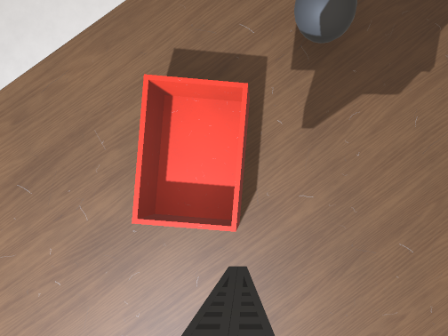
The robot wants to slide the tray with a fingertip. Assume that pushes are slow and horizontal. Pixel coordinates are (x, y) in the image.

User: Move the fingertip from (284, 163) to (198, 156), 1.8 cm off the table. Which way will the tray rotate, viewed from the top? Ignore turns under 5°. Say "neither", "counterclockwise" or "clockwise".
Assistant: neither
